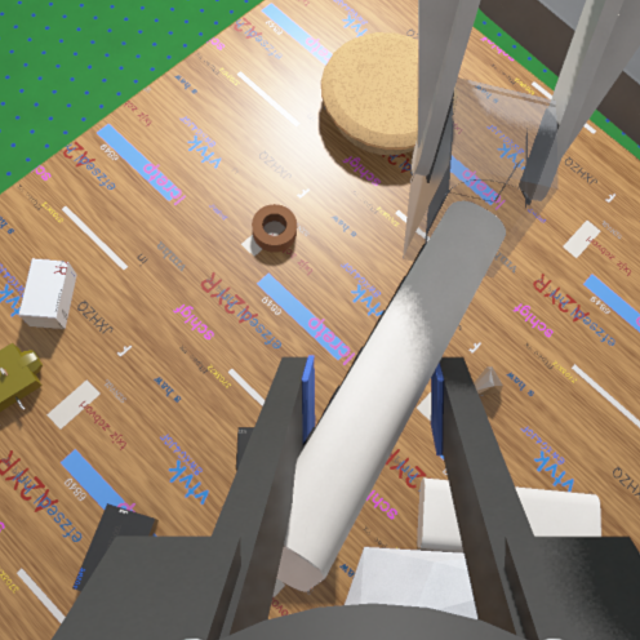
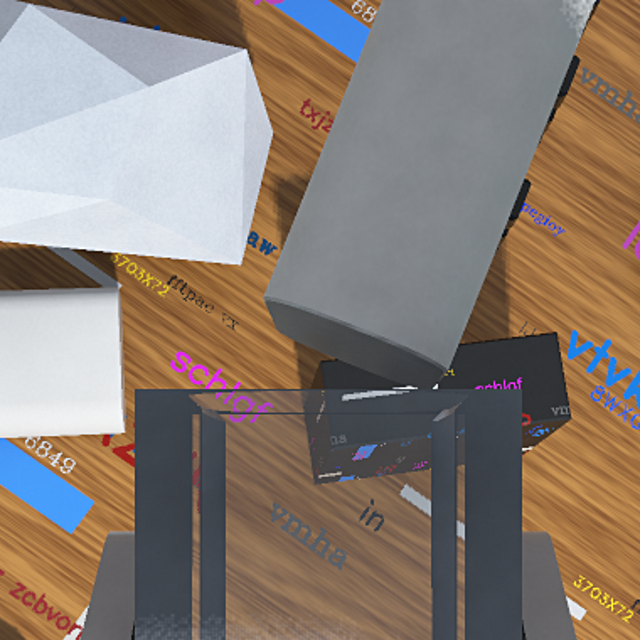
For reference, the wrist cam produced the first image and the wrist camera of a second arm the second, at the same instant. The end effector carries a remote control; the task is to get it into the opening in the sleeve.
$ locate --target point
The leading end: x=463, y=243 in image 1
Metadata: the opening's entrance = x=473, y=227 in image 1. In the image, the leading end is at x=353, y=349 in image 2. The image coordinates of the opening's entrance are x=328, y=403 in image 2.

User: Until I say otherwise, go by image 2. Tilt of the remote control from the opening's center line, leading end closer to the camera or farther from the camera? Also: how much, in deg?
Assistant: 0 degrees
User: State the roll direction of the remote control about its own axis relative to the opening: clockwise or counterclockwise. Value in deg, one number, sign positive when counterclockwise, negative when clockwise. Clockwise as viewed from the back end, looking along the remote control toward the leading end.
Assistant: -1
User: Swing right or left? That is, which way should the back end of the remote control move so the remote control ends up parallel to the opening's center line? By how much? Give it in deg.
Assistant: left, 22 degrees
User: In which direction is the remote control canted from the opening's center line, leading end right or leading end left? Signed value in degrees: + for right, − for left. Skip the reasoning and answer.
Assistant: -22
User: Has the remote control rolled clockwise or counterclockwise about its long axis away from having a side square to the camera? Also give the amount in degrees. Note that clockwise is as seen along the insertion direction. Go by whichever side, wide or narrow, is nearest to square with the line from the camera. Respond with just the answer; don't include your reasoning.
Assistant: clockwise, 2 degrees
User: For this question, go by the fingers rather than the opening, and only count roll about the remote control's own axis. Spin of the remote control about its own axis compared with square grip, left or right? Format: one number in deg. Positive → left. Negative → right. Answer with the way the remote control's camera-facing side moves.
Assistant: 14
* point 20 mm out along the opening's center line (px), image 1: x=470, y=285
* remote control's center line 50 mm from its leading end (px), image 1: x=386, y=378
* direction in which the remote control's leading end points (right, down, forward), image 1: [0.46, -0.72, 0.52]
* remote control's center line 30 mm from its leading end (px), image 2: x=467, y=64
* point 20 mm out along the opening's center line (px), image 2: x=328, y=196
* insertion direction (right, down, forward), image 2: [0.00, 1.00, -0.01]
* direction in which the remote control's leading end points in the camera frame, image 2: [-0.37, 0.93, -0.02]
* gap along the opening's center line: 5.3 mm
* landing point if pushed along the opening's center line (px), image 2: x=353, y=404
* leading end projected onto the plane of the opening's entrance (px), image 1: x=464, y=228
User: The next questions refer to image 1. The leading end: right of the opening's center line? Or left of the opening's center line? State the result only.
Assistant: left
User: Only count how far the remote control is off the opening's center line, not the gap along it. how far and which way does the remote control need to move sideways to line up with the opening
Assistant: 2.8 mm right
